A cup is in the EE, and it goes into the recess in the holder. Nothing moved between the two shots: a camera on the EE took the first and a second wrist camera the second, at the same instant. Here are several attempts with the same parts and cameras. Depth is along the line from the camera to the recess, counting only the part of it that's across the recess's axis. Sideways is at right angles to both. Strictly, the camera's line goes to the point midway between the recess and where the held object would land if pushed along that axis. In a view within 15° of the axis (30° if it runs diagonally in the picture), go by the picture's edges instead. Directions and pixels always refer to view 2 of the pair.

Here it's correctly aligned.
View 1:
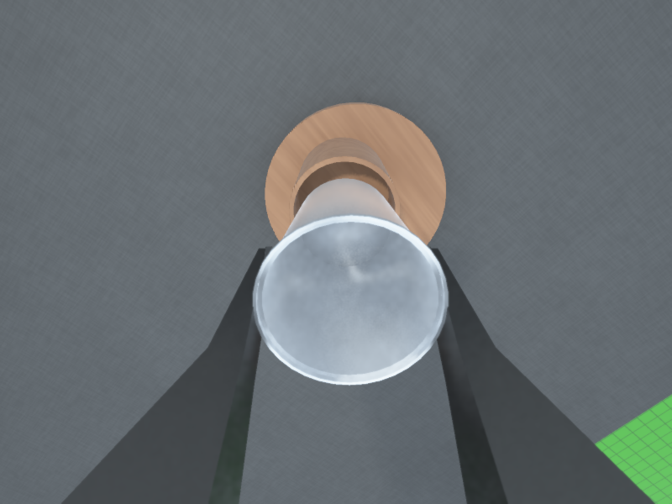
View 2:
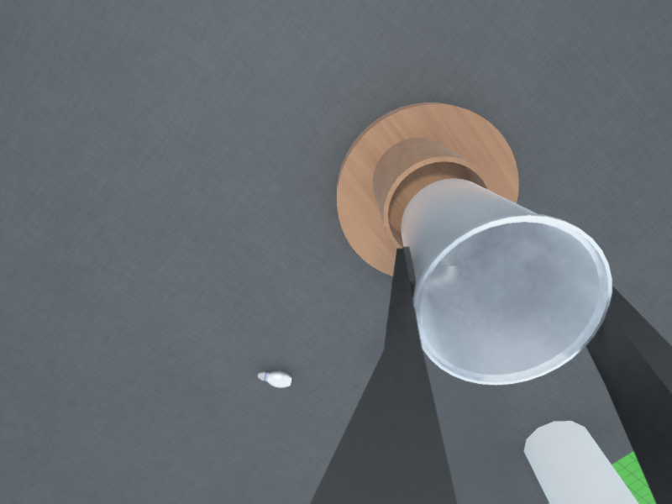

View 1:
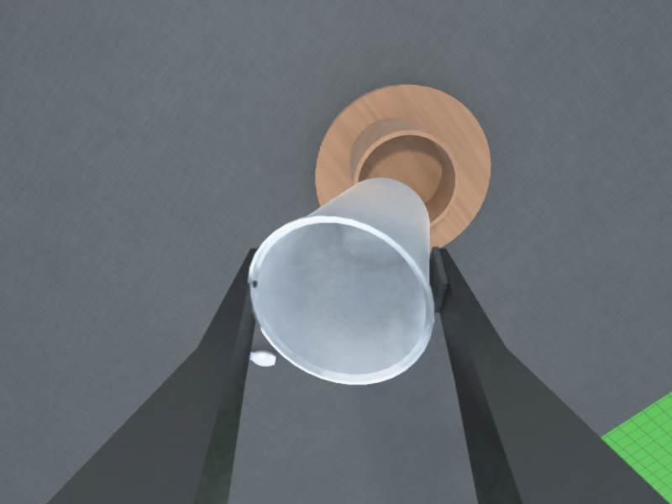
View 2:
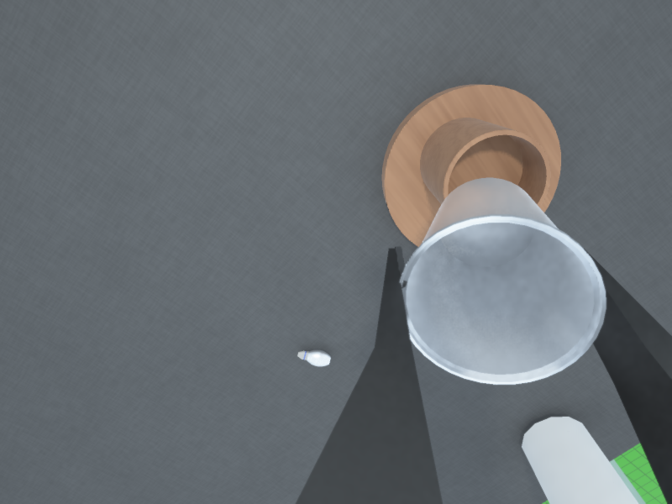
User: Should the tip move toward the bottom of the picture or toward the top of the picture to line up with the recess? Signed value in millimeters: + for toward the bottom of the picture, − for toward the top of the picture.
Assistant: -9.9
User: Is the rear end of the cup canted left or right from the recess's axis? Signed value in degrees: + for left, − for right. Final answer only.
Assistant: 16.7
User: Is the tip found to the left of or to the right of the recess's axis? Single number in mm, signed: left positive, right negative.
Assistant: 17.0
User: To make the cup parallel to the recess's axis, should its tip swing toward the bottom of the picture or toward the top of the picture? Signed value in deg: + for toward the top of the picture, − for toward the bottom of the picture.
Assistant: -1.1
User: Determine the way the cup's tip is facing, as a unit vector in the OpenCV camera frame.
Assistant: [0.29, -0.40, 0.87]

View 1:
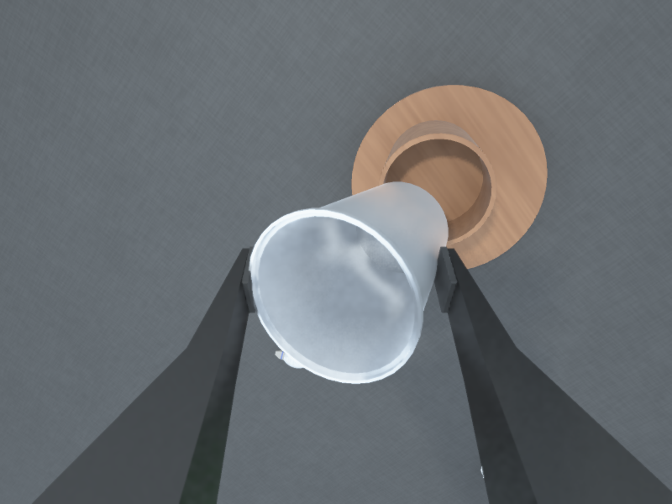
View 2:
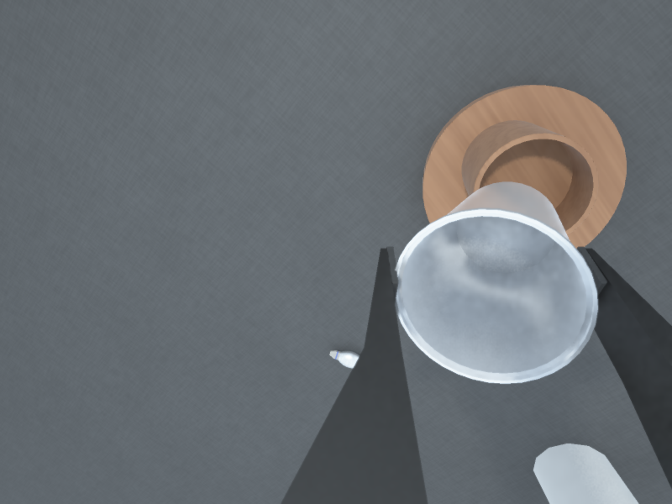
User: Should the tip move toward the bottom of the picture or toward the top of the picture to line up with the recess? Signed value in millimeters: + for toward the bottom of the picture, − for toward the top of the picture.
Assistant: -12.2
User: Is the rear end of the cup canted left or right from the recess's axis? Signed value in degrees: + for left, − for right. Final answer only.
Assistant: 14.4
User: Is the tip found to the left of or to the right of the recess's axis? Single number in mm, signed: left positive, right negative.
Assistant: 16.0
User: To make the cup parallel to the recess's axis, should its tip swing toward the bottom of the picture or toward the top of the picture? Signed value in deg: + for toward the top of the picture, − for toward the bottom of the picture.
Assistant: 0.5
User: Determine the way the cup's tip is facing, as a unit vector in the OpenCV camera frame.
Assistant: [0.43, -0.35, 0.83]

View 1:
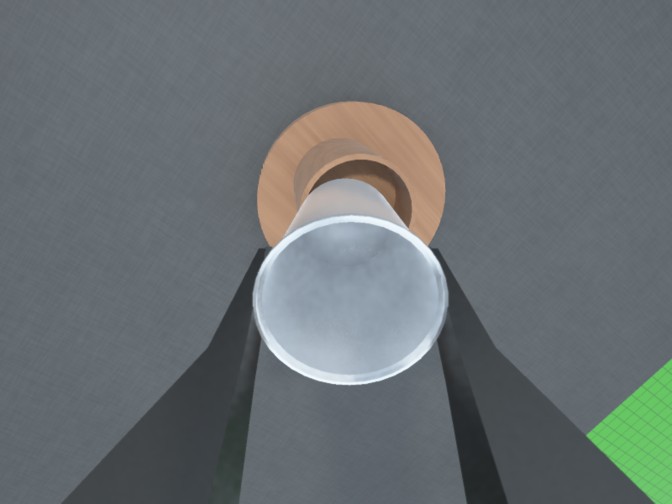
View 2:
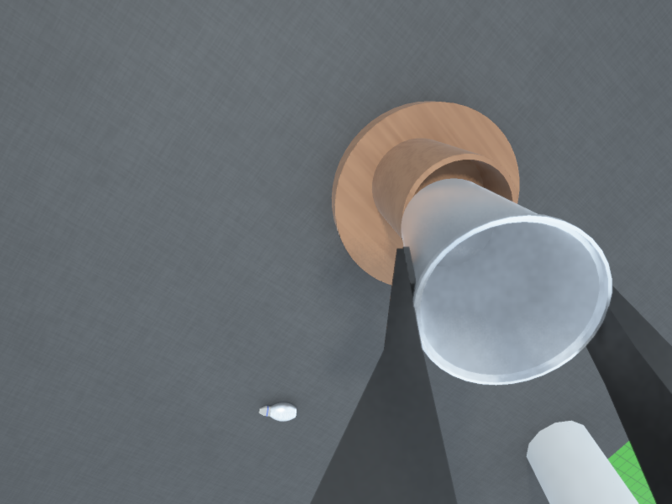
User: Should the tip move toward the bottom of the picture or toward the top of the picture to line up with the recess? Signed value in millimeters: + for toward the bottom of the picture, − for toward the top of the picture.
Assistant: -3.8
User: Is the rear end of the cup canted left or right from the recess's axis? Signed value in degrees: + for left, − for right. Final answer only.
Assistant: 7.7
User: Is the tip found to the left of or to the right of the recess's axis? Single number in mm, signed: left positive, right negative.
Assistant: 7.2
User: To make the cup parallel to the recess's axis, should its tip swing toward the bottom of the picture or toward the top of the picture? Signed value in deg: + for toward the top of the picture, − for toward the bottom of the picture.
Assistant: -1.9
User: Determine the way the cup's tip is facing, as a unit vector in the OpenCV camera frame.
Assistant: [0.00, -0.40, 0.92]

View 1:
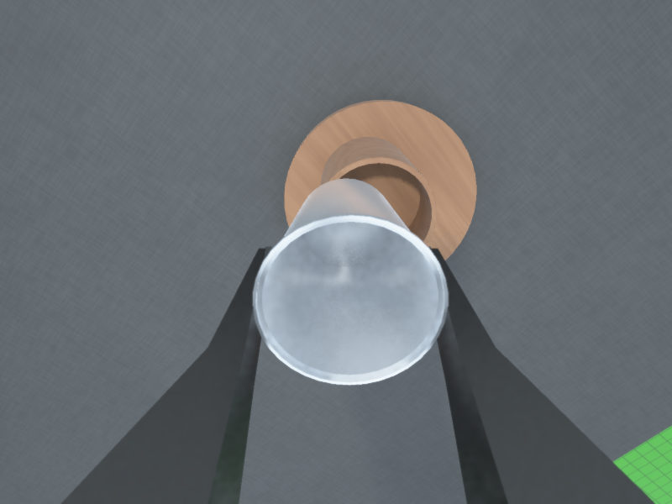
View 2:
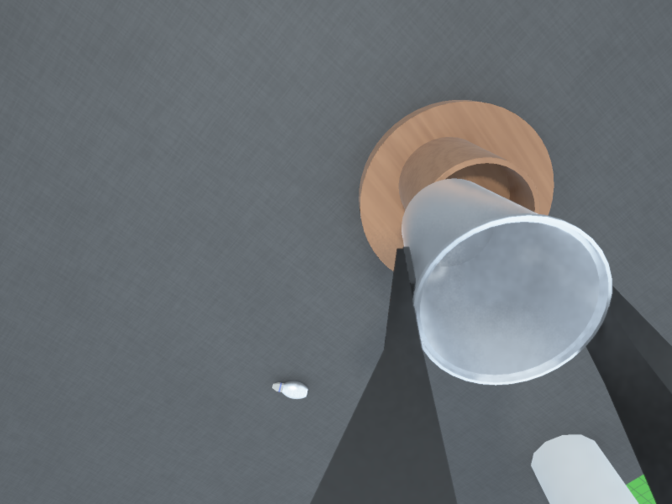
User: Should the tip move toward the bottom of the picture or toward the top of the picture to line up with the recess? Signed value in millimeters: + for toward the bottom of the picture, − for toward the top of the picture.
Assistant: -2.5
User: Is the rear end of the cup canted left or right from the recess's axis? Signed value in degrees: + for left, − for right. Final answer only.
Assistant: 0.2
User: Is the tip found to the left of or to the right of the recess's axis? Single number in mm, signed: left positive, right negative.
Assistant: 14.9
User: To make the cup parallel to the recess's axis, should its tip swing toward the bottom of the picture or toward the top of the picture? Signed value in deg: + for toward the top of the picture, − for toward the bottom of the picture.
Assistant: 0.0
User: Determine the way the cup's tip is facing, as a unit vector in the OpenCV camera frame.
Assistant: [0.00, -0.40, 0.92]

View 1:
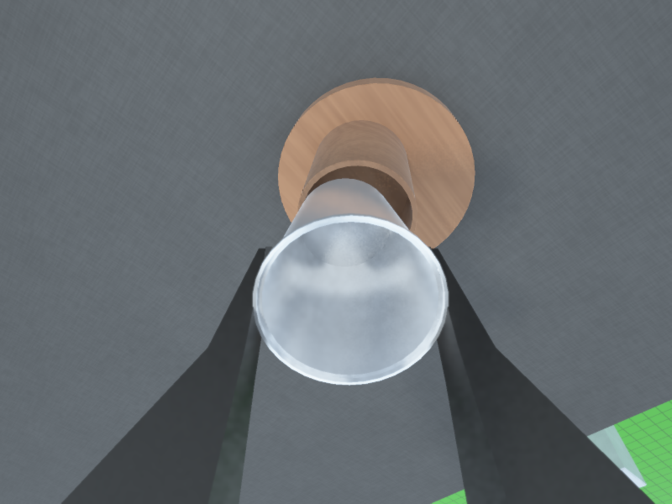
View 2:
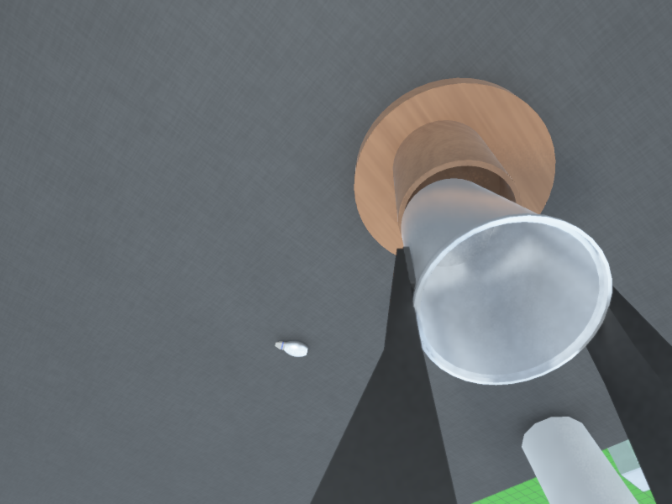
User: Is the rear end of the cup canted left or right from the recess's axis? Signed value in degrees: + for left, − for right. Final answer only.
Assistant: -7.9
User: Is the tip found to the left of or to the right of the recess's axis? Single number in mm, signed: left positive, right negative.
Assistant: 5.6
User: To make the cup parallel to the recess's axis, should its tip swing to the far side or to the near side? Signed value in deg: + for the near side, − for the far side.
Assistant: 6.4
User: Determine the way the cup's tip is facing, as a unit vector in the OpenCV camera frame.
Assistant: [0.00, -0.40, 0.92]
